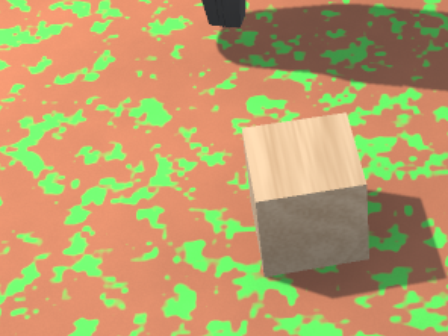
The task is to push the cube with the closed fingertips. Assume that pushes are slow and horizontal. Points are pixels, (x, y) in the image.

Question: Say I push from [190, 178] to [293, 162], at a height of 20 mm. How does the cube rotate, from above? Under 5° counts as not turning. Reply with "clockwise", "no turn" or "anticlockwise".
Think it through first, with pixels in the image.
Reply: In the image, it goes mostly right.
The center of mass is at [305, 193].
The push's line passes above the center of mass.
Pushing right, above the center of mass, turns it clockwise.
Answer: clockwise
